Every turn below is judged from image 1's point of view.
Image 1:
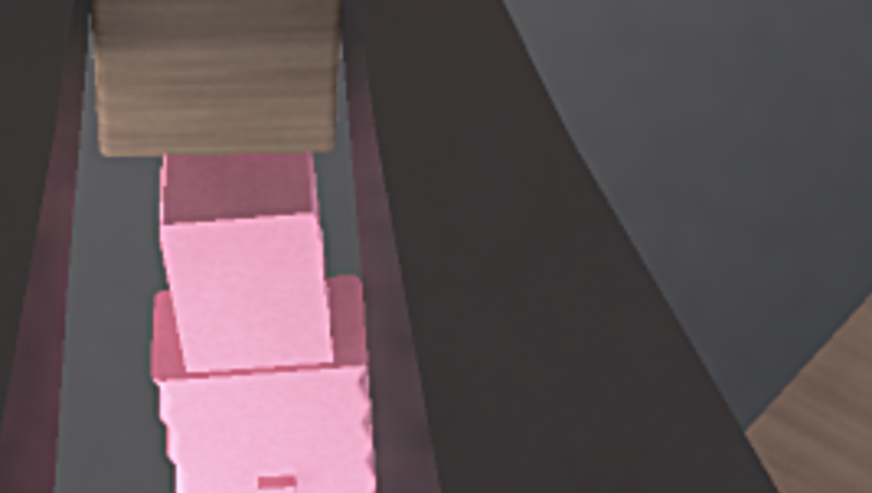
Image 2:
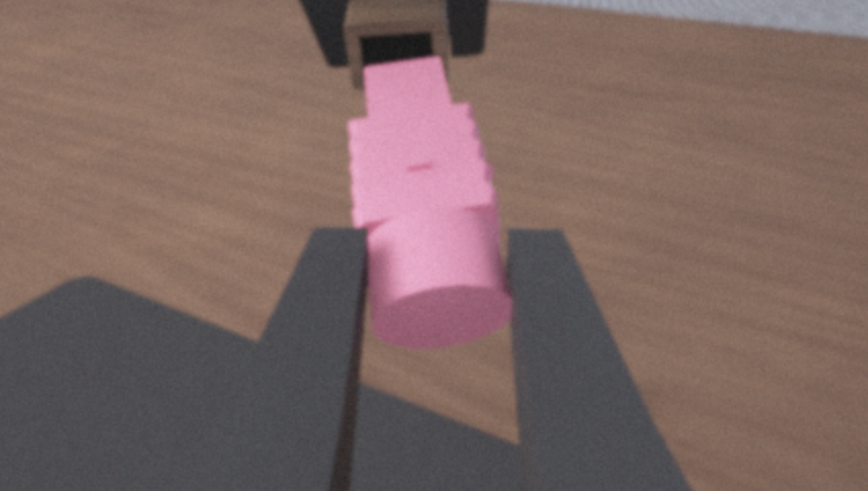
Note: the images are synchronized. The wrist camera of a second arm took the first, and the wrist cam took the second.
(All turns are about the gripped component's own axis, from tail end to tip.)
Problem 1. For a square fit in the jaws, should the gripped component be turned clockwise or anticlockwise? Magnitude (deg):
Anticlockwise, 6°
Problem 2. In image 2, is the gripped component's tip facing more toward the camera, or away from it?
Away
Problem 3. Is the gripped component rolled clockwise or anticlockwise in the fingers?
Clockwise
